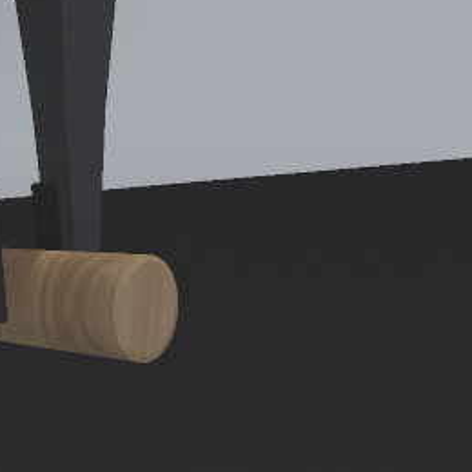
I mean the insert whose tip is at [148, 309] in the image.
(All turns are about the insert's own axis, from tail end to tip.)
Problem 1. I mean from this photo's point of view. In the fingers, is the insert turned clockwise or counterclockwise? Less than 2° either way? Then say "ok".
clockwise

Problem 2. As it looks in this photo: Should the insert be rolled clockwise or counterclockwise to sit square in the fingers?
counterclockwise

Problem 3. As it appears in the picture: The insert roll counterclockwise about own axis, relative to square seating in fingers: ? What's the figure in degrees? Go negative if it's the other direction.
-10

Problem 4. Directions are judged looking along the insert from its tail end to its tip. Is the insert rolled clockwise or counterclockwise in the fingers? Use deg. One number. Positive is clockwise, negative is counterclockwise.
-10
